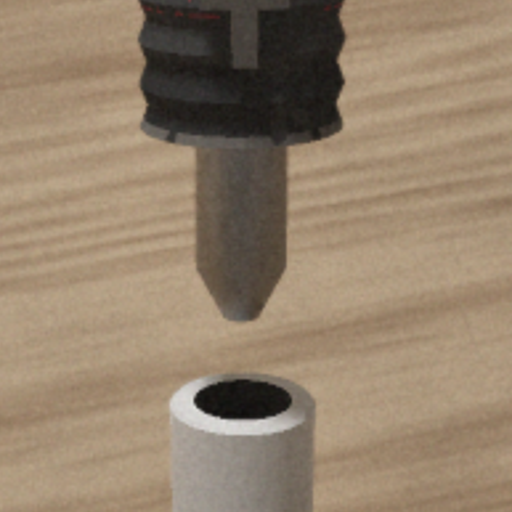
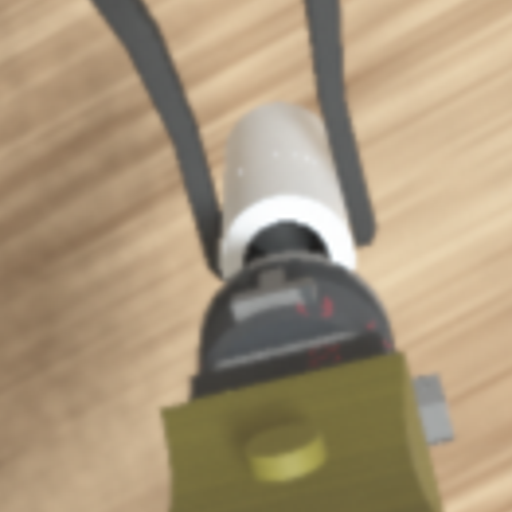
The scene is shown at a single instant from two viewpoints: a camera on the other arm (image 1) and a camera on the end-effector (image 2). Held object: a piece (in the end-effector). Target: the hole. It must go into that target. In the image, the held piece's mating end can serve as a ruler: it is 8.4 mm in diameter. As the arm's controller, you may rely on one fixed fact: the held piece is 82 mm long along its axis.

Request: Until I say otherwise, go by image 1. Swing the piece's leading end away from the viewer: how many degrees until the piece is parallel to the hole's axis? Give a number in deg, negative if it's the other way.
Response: 0
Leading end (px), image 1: (240, 315)
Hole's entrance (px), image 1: (242, 399)
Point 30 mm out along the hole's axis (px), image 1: (242, 88)
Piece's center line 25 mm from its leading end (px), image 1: (241, 46)
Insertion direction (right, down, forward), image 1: [0.02, 0.93, 0.37]
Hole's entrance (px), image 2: (287, 262)
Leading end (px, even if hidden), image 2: (290, 286)
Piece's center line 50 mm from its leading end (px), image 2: (305, 479)
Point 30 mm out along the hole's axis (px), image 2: (294, 357)
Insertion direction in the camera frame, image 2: [0.05, -0.30, 0.95]
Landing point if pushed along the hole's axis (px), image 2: (288, 261)
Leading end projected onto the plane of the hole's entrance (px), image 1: (240, 399)
